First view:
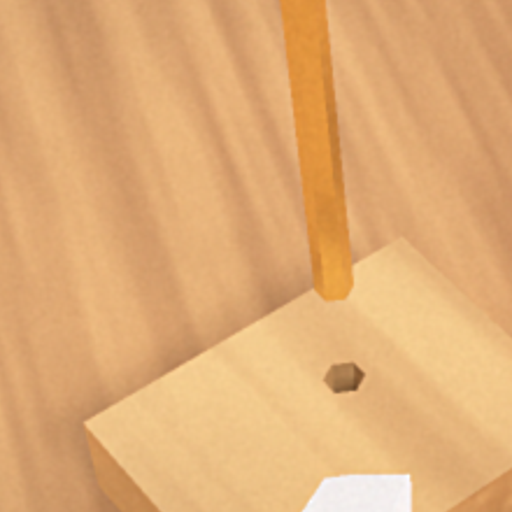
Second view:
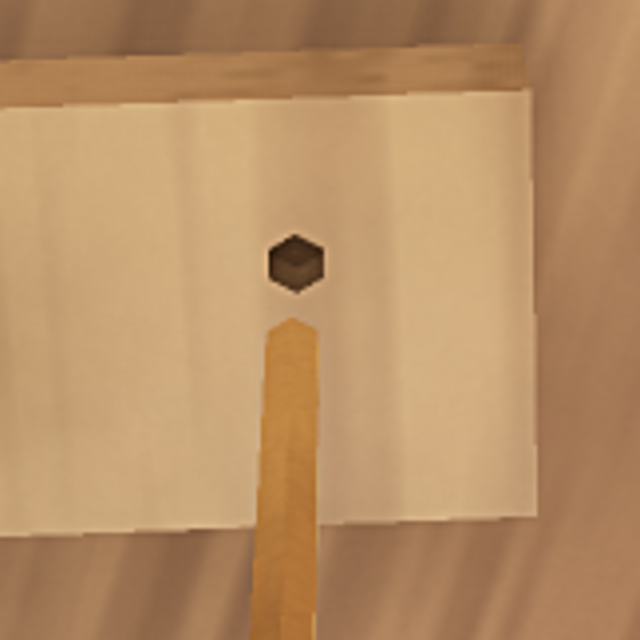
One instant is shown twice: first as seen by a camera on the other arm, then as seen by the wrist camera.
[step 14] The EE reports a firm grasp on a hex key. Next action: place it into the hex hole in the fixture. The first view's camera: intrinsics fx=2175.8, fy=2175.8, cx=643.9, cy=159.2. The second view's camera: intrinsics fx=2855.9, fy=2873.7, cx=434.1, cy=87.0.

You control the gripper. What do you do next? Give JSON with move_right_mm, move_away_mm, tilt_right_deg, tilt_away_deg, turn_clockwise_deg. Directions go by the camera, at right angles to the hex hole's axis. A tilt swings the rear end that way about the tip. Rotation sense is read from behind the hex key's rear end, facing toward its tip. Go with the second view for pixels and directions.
{"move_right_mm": 0.0, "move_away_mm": 0.0, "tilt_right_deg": 0, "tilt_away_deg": 0, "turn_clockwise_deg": 0}
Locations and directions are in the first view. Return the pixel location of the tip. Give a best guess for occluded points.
(334, 289)
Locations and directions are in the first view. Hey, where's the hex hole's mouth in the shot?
(344, 377)
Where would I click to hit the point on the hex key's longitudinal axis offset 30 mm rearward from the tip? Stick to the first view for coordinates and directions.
(307, 47)
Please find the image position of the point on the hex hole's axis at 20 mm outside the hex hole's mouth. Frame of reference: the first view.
(328, 236)
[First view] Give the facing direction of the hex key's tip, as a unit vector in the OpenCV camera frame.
[-0.03, 0.71, 0.70]
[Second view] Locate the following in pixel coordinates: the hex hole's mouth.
(296, 263)
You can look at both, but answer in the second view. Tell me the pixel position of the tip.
(293, 343)
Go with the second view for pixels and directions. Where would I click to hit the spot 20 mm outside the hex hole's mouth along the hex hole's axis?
(291, 392)
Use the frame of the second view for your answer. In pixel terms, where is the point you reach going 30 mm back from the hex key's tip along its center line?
(285, 577)
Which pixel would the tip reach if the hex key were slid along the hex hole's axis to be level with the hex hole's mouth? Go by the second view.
(295, 263)
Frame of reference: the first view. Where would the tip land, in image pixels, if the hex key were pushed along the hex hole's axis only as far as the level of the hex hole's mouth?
(343, 377)
